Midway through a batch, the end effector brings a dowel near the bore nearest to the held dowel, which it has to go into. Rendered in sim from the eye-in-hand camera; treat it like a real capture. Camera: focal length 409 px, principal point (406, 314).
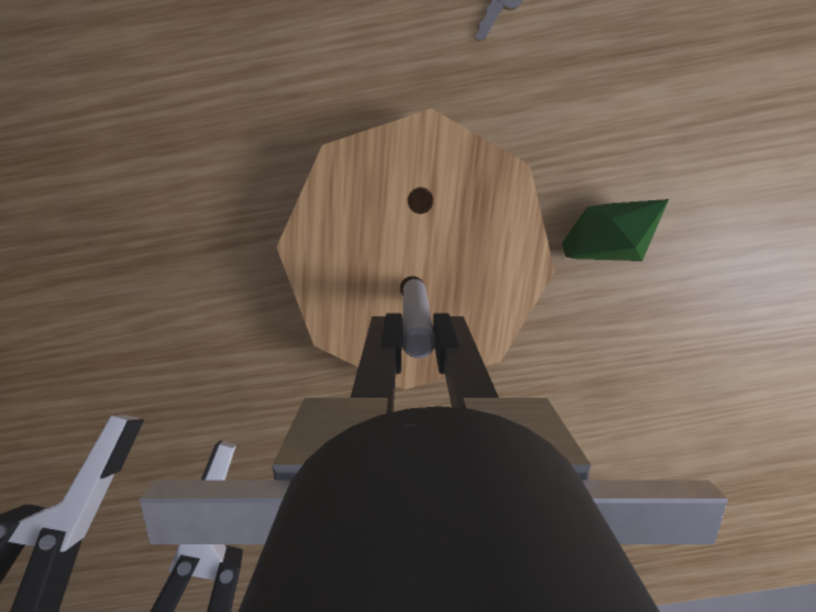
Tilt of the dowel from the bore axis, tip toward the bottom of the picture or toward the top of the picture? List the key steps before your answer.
Tip at (414, 289)
50 mm back along its center line: (416, 313)
If it were straight, that would be at (417, 305)
The difference has a component of 7.6 px toward the bottom of the picture
At about 1.94 px/mm, that's 7.6 / 1.94 = 3.9 mm
Its back end leans asin(3.9 / 50) = 4° that way, so its tip points toward the top of the picture
=> Up
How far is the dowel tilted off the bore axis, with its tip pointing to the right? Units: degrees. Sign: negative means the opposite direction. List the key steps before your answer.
Tip at (414, 289)
50 mm back along its center line: (416, 313)
If it were straight, that would be at (417, 305)
The difference has a component of 0.7 px to the left
At about 1.99 px/mm, that's 0.7 / 1.99 = 0.4 mm
Its back end leans asin(0.4 / 50) = 0° that way
=> 0
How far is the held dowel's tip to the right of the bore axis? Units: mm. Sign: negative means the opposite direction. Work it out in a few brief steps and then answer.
Tip at (414, 289), bore at (412, 288)
Gap along the axis ≈ 1.8 mm
Pushed straight in, it lands at (414, 288)
Its miss has a component of 2.1 px to the right
Scale that way ≈ 1.6 px/mm
Offset = 2.1 / 1.6 = 1.3 mm
=> 1.3
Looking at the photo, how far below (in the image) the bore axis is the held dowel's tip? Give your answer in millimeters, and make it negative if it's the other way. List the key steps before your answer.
Tip at (414, 289), bore at (412, 288)
Gap along the axis ≈ 1.8 mm
Pushed straight in, it lands at (414, 288)
Its miss has a component of 0.5 px toward the bottom of the picture
Scale that way ≈ 1.58 px/mm
Offset = 0.5 / 1.58 = 0.3 mm
=> 0.3
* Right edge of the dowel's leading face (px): (422, 289)
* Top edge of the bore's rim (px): (412, 275)
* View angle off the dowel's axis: 14 degrees
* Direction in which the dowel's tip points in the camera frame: [0.00, -0.30, 0.95]
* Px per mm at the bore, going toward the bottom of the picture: 1.6
